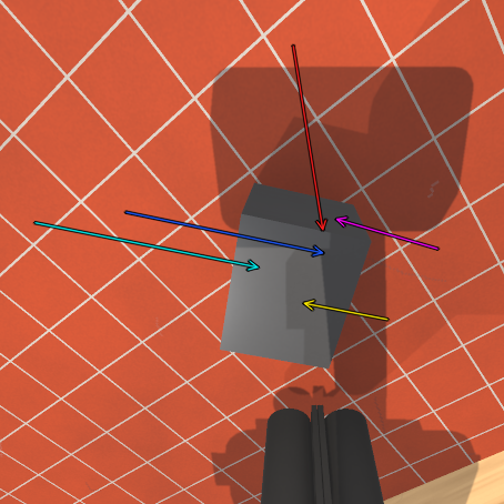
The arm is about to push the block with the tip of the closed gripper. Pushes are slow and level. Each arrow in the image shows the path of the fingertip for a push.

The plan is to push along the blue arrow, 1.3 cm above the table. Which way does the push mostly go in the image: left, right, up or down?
right

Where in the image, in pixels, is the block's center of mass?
(290, 273)

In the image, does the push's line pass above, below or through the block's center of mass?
Above it

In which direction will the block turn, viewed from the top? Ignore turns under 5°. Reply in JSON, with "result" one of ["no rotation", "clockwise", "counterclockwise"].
{"result": "clockwise"}
